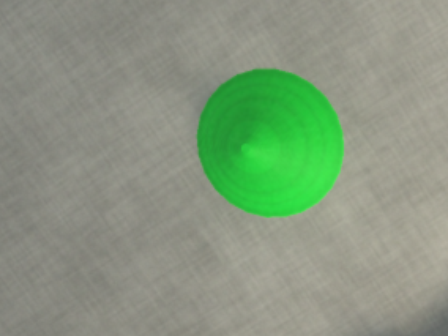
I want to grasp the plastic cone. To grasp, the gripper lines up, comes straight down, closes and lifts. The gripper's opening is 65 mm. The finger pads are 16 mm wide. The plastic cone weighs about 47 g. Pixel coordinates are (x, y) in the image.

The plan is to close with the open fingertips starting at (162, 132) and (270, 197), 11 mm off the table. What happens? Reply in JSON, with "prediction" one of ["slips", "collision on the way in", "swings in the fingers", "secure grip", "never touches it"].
{"prediction": "collision on the way in"}
